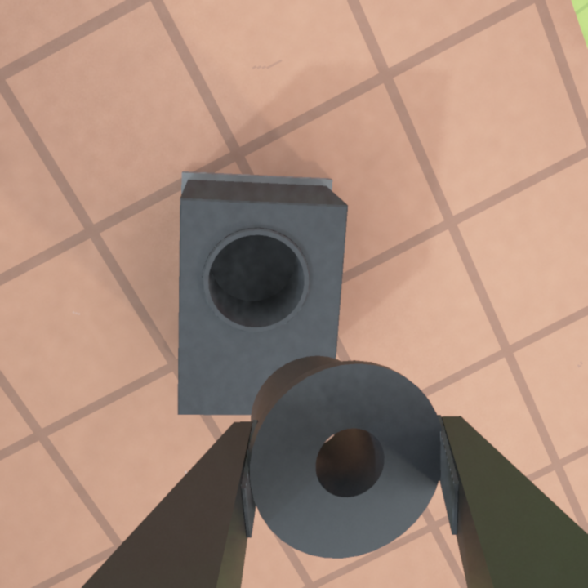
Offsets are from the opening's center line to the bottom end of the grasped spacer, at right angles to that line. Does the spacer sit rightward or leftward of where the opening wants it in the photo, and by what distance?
Rightward, 5.1 mm

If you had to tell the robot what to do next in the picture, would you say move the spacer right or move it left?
I'd say move it left.

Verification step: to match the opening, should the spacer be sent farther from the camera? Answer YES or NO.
NO

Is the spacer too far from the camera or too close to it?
Too far from the camera, by 10.8 mm.

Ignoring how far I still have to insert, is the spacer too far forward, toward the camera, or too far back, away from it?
It's too far back.

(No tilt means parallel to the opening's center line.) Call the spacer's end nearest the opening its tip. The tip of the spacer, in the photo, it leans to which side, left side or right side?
left

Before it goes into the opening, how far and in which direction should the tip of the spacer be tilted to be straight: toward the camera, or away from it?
5° toward the camera

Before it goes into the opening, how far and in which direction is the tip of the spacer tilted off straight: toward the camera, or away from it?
5° away from the camera

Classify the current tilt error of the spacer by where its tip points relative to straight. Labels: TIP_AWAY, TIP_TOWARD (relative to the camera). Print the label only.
TIP_AWAY
